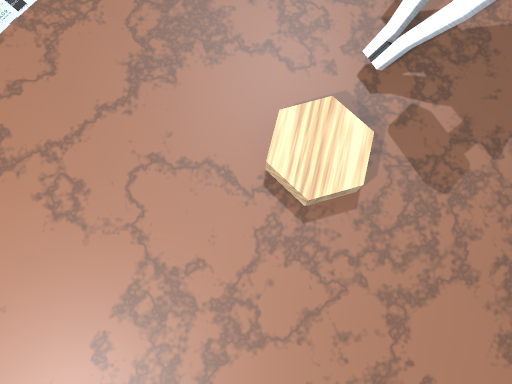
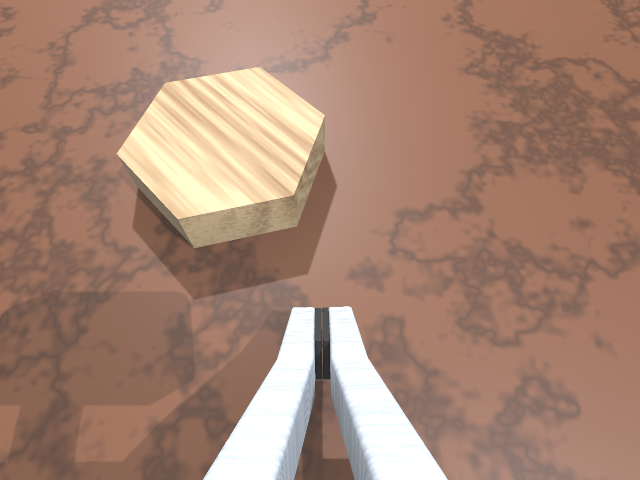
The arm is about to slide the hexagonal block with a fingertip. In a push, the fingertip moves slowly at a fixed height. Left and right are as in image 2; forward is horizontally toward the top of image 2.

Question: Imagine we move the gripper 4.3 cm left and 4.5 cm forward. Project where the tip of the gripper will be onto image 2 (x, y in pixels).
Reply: (189, 190)

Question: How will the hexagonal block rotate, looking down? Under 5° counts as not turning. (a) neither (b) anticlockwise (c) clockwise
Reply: c

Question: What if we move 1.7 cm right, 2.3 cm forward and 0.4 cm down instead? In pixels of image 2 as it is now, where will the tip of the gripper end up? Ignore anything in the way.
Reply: (376, 258)

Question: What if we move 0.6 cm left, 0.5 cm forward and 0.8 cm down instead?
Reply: (302, 318)

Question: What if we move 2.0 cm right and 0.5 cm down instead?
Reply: (394, 331)

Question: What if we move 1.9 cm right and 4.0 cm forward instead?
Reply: (380, 203)
